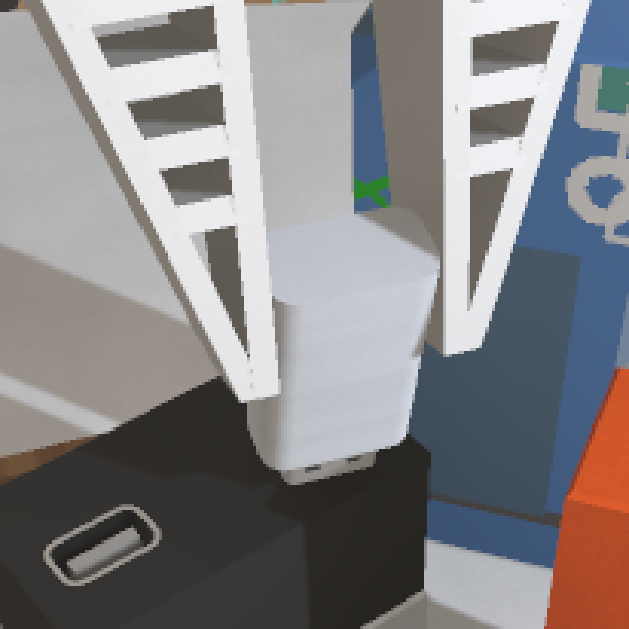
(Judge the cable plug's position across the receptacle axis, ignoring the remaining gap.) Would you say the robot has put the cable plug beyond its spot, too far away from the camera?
Yes
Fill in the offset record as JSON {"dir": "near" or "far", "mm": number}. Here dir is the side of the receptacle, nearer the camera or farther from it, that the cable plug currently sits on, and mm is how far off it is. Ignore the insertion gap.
{"dir": "far", "mm": 7.0}
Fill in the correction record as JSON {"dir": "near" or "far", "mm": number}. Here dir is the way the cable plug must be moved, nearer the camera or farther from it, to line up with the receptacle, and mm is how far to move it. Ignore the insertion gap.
{"dir": "near", "mm": 7.0}
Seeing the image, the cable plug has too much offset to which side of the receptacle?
The right
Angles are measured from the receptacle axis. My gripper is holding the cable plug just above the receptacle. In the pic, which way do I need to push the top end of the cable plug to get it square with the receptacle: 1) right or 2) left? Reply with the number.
2
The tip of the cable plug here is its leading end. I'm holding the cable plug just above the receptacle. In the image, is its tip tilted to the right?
No
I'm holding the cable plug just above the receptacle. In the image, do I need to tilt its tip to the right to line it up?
Yes
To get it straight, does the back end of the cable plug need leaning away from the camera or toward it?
Away from the camera
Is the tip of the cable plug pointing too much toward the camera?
No
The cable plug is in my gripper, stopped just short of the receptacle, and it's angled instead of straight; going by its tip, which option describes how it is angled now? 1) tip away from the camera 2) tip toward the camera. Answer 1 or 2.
1
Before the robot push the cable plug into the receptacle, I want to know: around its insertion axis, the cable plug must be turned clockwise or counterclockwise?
Counterclockwise
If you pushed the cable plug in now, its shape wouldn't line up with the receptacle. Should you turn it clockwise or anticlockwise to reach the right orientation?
Turn it anticlockwise.
